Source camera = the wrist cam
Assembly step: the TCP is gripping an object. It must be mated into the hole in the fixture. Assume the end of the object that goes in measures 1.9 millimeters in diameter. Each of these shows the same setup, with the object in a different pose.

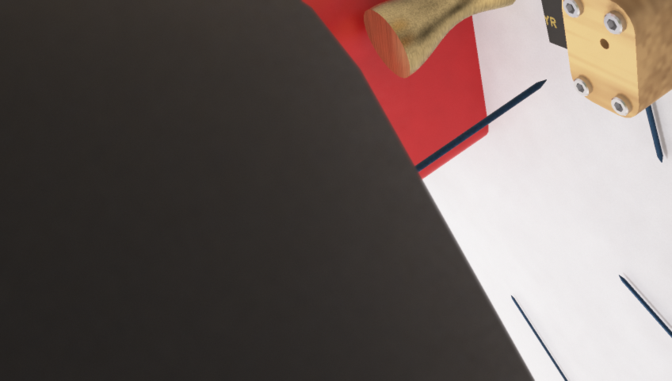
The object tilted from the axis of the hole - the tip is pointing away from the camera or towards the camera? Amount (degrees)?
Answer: 0°
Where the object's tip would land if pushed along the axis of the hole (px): (597, 44)

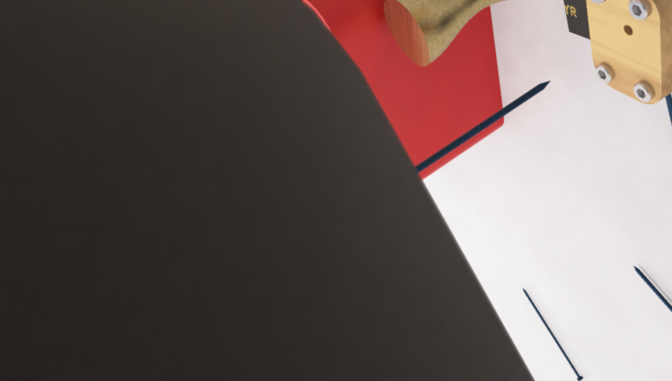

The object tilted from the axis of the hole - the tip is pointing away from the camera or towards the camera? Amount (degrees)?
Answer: Towards, 1°
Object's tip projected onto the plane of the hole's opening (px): (624, 30)

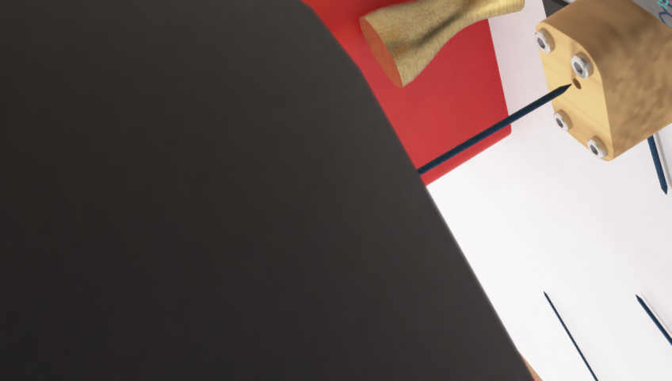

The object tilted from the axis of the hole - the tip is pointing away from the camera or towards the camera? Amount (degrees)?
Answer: Towards, 6°
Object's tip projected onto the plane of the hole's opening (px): (573, 83)
